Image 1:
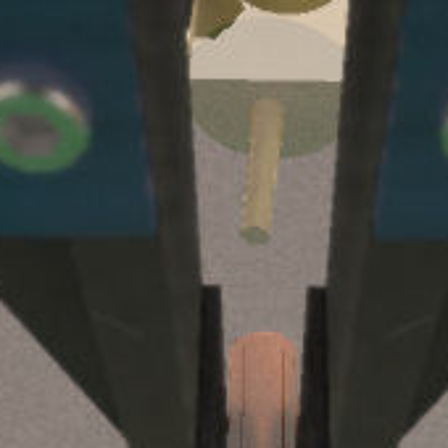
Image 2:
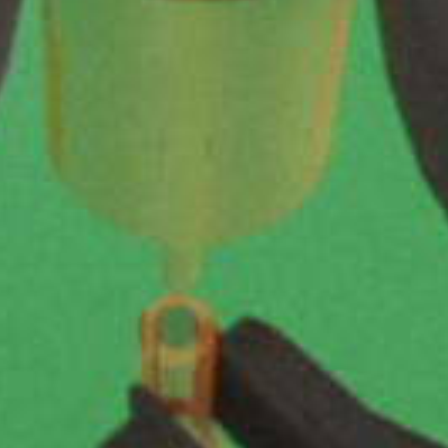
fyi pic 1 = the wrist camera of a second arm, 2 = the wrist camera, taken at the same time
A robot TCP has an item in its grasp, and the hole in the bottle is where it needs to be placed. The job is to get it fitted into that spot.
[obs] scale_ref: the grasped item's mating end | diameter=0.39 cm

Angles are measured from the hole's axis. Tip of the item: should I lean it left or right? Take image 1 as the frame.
Right.

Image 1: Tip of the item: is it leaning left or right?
Left.

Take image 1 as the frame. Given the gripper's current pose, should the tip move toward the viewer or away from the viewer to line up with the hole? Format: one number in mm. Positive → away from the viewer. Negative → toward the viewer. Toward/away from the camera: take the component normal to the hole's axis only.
1

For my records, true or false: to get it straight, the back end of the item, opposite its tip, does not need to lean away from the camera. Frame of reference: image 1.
True

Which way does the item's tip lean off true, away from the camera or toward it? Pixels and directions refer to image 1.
Toward
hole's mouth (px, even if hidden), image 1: [263, 348]
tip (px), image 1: [254, 235]
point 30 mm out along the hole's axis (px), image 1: [265, 132]
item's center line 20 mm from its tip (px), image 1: [268, 105]
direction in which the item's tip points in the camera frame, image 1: [-0.09, 0.89, -0.45]
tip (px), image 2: [177, 274]
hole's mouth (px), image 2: [176, 326]
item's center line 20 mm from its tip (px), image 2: [185, 136]
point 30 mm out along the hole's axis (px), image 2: [177, 160]
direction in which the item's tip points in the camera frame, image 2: [-0.04, 0.71, 0.70]
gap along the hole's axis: 14 mm
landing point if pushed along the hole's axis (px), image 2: [176, 343]
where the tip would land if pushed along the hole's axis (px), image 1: [253, 341]
